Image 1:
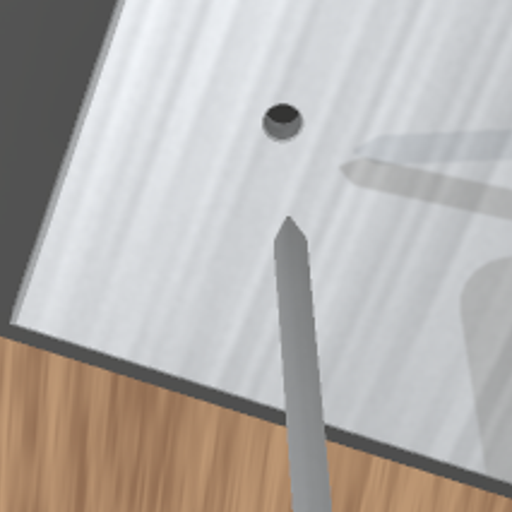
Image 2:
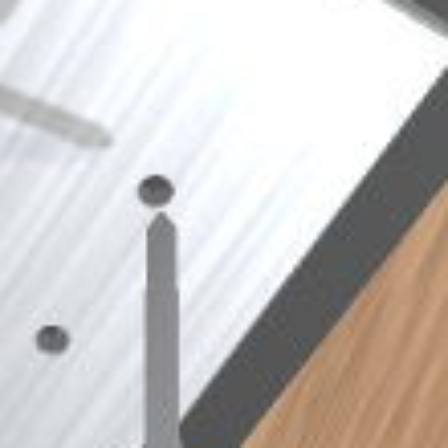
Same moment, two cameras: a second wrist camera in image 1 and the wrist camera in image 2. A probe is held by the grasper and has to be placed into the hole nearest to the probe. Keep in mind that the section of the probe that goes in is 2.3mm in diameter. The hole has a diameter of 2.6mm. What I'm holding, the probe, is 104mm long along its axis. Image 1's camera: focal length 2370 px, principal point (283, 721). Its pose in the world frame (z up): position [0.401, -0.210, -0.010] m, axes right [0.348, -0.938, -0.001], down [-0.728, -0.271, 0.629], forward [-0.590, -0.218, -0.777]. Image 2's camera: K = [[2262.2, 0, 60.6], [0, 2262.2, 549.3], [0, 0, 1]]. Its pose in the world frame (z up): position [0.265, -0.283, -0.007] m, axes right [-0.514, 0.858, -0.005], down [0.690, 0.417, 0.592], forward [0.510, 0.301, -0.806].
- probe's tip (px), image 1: (288, 217)
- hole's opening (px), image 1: (282, 123)
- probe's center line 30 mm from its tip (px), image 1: (309, 473)
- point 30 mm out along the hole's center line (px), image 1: (282, 335)
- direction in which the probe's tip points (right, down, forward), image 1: [-0.04, -0.66, 0.75]
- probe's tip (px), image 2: (161, 212)
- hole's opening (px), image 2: (155, 191)
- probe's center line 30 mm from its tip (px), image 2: (161, 410)
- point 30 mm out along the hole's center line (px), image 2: (168, 395)
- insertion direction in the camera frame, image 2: [0.01, -0.59, 0.81]
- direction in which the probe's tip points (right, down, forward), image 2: [0.04, -0.55, 0.84]
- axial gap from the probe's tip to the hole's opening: 8.9 mm
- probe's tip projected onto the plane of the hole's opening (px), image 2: (158, 159)
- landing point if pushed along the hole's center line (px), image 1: (288, 160)
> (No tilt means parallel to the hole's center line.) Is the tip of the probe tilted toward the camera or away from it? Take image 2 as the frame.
away
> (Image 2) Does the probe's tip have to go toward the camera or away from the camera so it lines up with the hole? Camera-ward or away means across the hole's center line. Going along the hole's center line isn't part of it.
away
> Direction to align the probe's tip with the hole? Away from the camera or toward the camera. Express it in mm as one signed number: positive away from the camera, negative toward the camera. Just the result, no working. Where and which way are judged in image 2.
2.8
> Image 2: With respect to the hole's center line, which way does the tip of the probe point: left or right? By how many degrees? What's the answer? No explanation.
right, 2°
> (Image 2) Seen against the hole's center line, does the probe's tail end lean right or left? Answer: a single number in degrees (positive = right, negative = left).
-2
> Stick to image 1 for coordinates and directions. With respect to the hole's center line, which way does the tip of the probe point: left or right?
left
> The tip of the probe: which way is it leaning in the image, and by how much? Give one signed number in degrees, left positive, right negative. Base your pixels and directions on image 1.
2°
